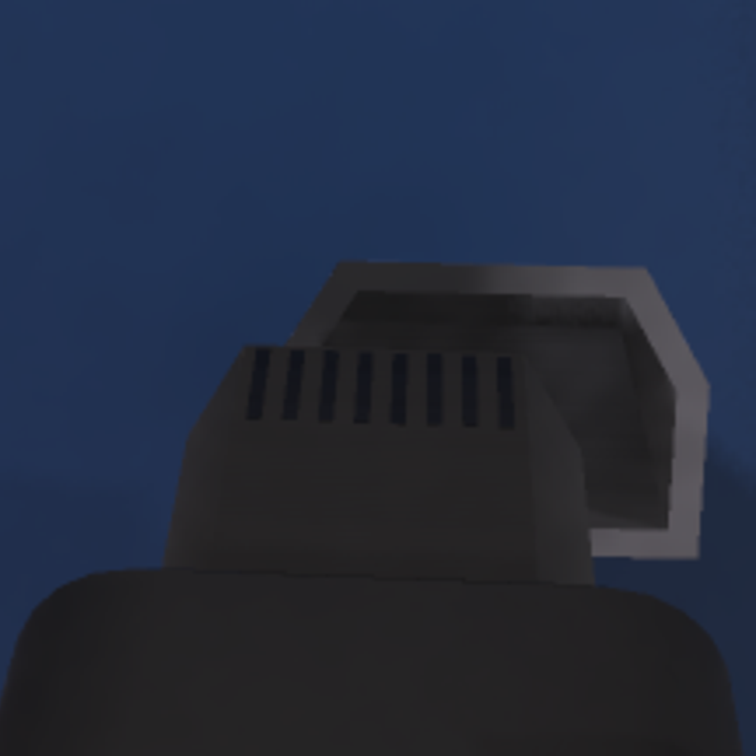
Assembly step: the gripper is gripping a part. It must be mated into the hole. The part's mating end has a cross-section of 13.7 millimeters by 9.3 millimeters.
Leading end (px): (383, 461)
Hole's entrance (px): (486, 410)
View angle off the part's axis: 38.9°
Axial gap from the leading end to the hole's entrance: 4.4 mm
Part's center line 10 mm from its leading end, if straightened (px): (390, 694)
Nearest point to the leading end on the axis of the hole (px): (495, 493)
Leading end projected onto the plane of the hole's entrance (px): (380, 380)
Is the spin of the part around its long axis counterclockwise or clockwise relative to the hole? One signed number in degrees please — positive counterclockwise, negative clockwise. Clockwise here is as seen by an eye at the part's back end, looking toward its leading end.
1.6
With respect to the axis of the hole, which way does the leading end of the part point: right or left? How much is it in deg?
Right, 3.1°
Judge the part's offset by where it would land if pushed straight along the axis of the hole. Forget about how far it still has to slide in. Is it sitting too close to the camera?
Yes
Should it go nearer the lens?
No
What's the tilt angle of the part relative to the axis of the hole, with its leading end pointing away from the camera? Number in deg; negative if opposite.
-0.7
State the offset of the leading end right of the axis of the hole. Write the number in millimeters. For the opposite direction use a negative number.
-3.9
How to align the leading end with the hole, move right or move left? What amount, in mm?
Right, 3.9 mm
